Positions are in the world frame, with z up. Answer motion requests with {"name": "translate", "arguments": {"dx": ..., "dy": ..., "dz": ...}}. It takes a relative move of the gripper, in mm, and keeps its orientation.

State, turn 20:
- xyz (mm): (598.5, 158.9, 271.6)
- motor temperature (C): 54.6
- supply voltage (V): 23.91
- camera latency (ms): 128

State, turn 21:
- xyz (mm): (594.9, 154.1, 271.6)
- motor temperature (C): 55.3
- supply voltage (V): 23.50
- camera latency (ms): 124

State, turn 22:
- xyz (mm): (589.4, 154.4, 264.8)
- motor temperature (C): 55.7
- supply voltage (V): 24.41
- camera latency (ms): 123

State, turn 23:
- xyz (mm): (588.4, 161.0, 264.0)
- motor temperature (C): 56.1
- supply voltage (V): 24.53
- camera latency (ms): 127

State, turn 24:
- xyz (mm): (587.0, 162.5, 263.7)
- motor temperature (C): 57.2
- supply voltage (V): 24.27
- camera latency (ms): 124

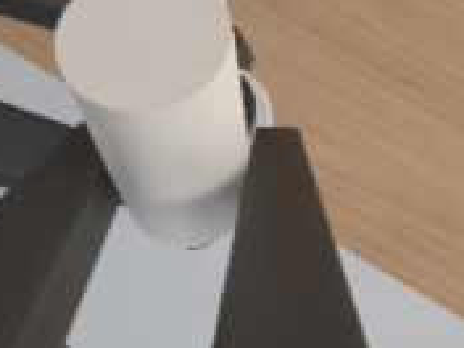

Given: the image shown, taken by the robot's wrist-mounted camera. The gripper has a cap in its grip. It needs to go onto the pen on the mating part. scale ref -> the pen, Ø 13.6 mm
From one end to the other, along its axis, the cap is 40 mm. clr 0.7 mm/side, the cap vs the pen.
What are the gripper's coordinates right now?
(587.0, 162.5, 263.7)

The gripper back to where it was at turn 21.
{"name": "translate", "arguments": {"dx": 7.9, "dy": -8.4, "dz": 7.9}}
